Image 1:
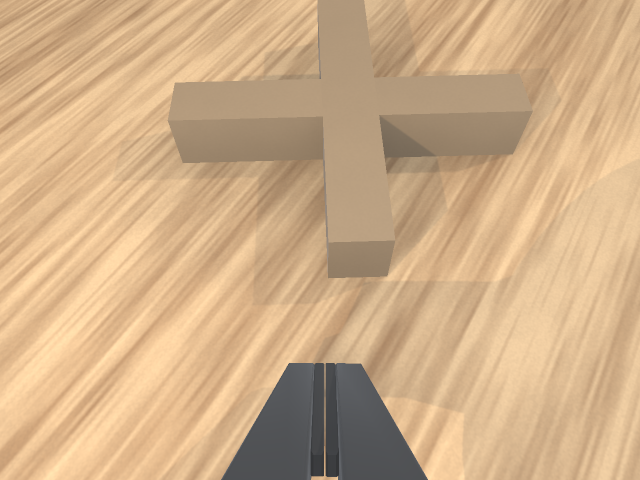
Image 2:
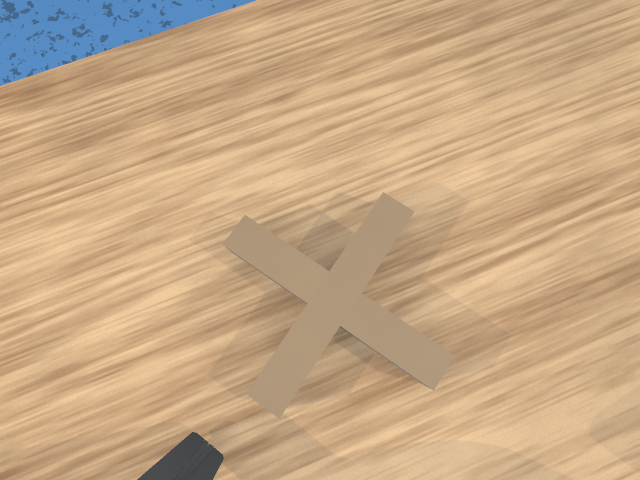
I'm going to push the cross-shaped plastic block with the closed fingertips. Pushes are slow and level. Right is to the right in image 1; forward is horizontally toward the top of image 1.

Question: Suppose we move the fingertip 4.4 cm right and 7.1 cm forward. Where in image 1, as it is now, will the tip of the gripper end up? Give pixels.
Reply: (464, 149)

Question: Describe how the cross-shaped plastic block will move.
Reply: It slides, and turns counterclockwise by about 35° (seen from above).

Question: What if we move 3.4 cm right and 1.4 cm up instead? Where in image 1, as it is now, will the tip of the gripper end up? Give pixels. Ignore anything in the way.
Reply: (484, 351)
